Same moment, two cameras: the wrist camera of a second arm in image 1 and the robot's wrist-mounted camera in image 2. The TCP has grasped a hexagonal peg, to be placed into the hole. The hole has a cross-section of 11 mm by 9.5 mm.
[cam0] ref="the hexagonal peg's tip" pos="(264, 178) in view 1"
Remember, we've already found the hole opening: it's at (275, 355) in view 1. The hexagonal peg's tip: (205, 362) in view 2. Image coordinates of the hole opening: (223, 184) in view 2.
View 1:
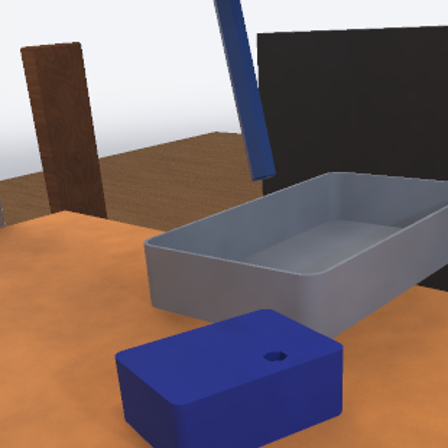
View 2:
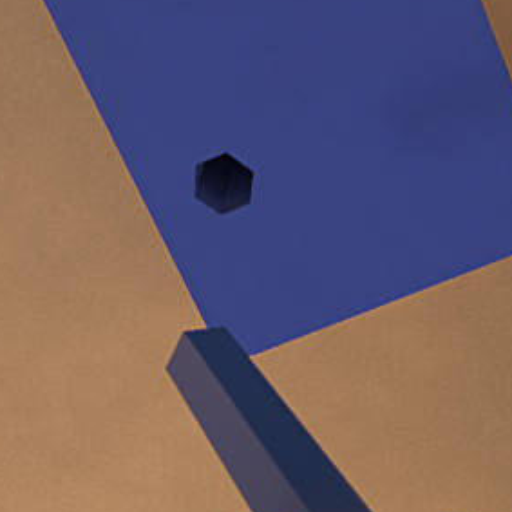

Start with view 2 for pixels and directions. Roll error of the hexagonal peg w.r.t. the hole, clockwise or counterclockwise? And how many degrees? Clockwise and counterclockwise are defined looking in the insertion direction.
21° clockwise
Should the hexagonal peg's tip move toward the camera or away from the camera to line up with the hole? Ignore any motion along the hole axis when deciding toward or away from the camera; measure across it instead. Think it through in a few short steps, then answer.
View 2: tip at (205, 362), hole at (223, 184)
View 1: tip at (264, 178), hole at (275, 355)
Let g be the gap along the axis, d the offset away from view 2's camera, and s the offset to the right in view 2
s ≈ 3.5 mm
In view 2 it looks 21.7 mm out along the axis: 0.32 g + 0.95 d - 0.02 s = 21.7
In view 1 it looks 69.8 mm out along the axis: 0.9 g - 0.03 d + 0.43 s = 69.8
Solving: g = 75.8 mm, d = -2.6 mm
=> away
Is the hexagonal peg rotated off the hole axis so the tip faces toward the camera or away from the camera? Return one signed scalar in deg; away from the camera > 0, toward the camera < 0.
12
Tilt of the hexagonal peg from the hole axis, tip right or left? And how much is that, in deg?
14° left
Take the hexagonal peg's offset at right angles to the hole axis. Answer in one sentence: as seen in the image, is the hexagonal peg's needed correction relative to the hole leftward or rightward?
Its needed correction is leftward.
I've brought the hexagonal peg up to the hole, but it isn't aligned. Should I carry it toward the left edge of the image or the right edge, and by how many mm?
The left edge, 3.5 mm
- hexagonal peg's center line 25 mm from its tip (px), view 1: (250, 112)
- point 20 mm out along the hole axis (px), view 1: (273, 313)
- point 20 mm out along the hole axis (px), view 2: (213, 223)
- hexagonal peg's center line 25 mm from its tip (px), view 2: (249, 424)
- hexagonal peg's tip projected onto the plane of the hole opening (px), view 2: (246, 177)
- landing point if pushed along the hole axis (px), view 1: (270, 352)
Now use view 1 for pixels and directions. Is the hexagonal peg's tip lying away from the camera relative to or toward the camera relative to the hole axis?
away
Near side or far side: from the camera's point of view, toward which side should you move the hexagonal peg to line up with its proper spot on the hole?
Near side
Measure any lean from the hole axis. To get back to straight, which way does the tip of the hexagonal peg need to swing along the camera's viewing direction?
Away from the camera
